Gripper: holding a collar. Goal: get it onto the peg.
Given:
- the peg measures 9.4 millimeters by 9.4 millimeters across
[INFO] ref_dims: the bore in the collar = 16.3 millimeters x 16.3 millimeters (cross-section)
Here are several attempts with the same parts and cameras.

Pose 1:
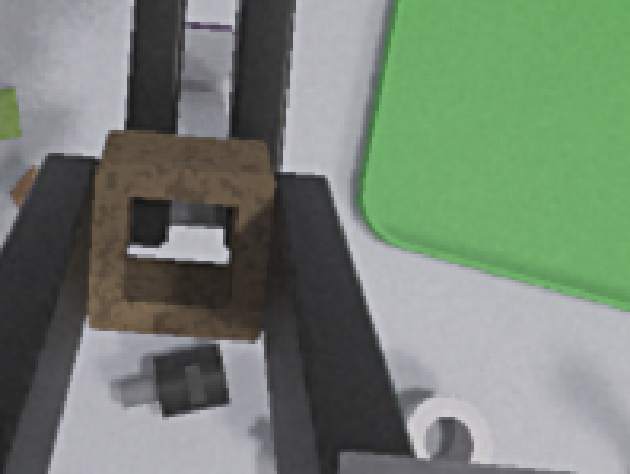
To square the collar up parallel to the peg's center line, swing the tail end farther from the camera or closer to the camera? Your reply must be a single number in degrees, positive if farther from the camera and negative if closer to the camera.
0
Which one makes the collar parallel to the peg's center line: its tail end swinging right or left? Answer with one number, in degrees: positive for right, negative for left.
0
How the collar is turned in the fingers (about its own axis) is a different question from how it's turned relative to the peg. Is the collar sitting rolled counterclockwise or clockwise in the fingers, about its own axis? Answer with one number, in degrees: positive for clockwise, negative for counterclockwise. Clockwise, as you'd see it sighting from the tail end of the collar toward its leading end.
0
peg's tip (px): (199, 206)

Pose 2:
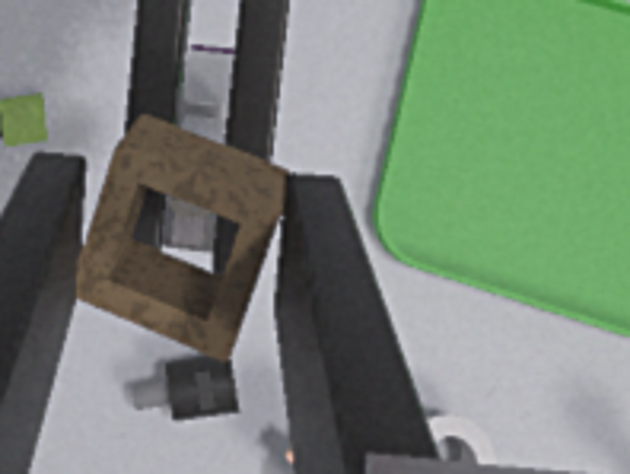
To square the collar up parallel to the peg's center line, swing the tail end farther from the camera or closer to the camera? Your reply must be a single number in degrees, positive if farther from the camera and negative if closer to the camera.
0
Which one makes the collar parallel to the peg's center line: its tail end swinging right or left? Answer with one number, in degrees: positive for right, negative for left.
7
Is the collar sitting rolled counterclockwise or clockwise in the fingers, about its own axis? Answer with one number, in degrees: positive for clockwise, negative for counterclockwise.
14
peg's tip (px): (188, 230)

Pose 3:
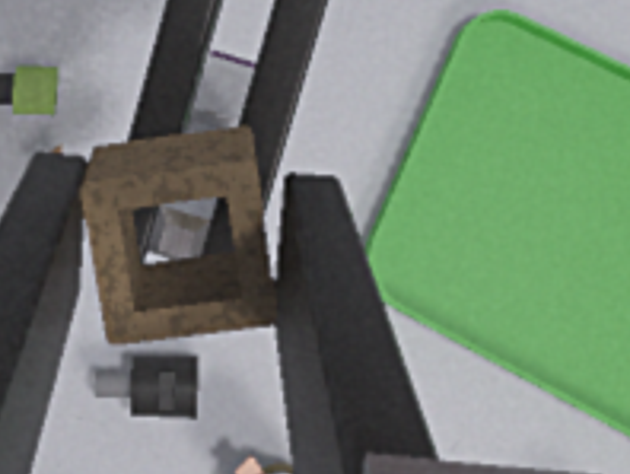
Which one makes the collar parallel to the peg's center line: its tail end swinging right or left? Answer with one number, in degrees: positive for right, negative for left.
-7
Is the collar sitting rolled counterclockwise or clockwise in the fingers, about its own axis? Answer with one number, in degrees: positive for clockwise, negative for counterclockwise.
-12
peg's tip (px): (176, 241)

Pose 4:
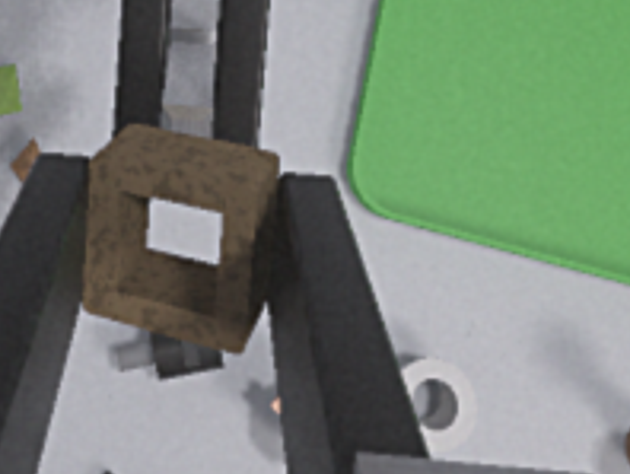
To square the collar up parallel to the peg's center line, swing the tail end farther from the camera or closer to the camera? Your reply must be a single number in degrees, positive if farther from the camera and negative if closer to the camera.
-2
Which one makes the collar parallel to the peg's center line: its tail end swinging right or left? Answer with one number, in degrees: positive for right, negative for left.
18
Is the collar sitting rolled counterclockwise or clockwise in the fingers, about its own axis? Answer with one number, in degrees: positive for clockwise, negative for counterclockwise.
0
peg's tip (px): (185, 134)

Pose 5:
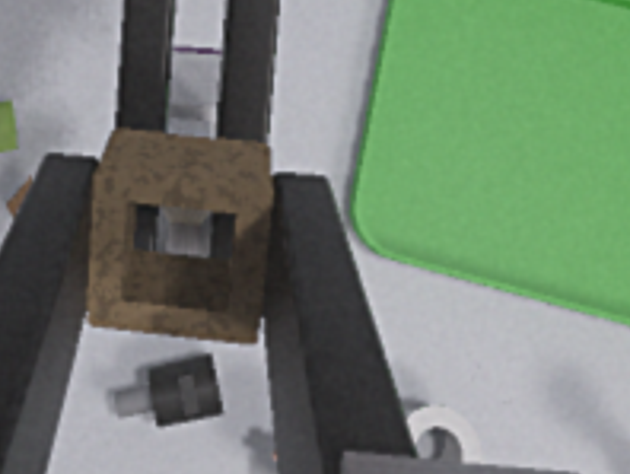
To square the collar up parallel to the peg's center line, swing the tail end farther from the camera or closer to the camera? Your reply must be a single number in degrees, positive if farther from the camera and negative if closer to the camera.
-4
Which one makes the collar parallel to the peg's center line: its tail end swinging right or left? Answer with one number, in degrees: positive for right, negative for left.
3
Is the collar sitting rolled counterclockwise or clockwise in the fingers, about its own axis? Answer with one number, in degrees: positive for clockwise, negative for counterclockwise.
0
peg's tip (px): (183, 238)

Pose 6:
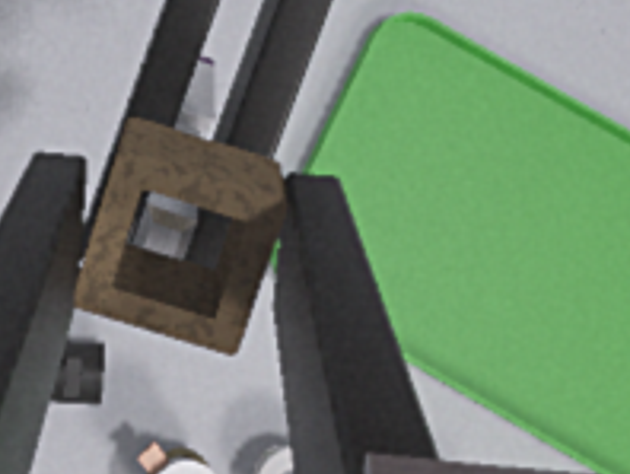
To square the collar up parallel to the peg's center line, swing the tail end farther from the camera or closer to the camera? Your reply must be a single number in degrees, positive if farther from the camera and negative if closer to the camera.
-1
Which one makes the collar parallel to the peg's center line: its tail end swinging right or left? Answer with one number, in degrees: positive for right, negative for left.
0
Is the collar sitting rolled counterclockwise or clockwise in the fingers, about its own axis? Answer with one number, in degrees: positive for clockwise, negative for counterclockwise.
13
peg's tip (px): (162, 241)

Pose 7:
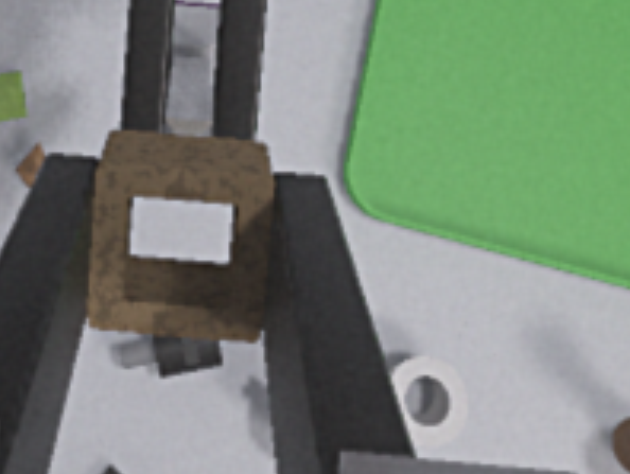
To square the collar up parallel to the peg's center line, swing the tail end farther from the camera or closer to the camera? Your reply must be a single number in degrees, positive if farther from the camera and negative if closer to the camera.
0
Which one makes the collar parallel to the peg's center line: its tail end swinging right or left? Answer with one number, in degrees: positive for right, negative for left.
0
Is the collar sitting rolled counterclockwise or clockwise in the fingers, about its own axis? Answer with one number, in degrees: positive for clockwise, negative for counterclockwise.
0
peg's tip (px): (186, 146)

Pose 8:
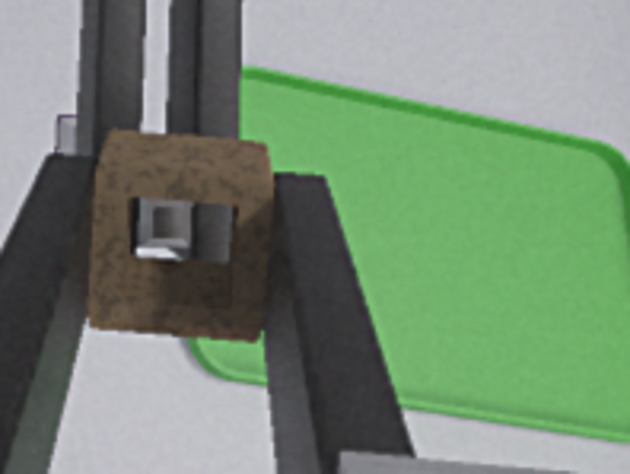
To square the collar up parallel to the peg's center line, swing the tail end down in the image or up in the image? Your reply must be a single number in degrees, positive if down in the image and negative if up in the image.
-12
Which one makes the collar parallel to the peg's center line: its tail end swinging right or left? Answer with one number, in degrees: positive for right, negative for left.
16
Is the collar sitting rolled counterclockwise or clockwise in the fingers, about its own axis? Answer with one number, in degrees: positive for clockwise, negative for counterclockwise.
0
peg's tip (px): (168, 222)
